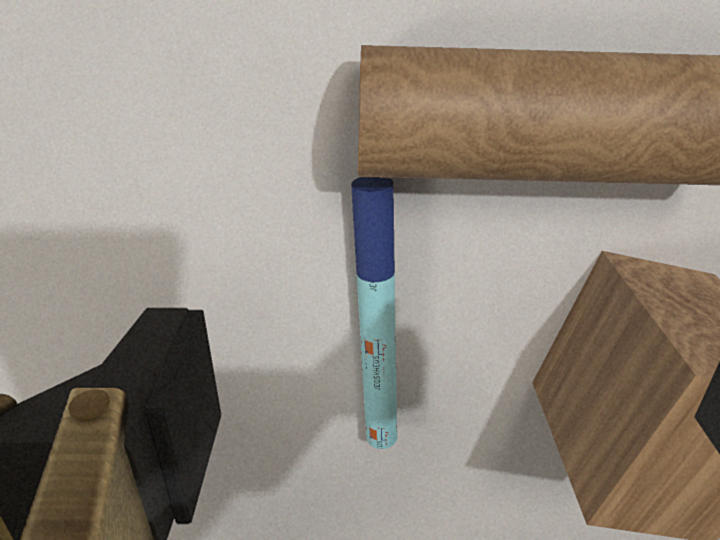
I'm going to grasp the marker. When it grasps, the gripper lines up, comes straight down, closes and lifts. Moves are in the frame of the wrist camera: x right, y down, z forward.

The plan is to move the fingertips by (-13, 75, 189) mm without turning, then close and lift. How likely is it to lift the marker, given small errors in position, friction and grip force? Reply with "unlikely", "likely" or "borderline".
borderline

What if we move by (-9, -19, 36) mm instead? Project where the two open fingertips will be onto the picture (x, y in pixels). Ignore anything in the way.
(216, 258) and (580, 260)

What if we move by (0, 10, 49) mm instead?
(263, 370) and (594, 371)
